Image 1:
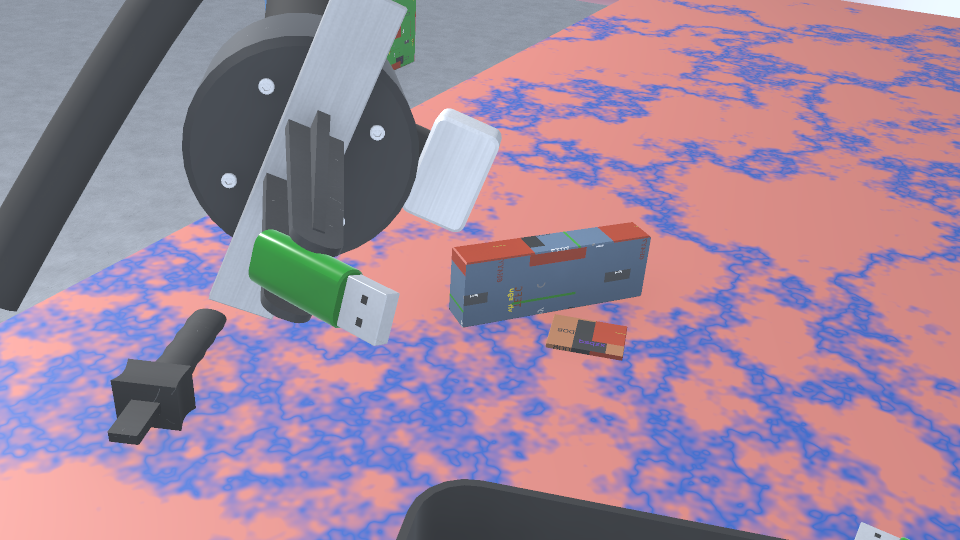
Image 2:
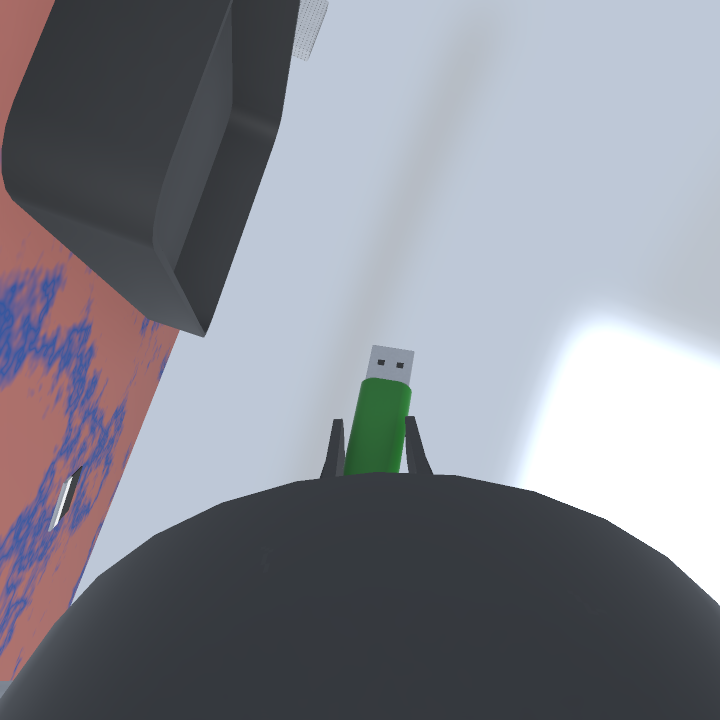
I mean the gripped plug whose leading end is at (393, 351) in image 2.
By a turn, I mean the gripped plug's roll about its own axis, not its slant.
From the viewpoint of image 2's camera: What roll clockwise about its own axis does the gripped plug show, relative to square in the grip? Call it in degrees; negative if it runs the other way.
3
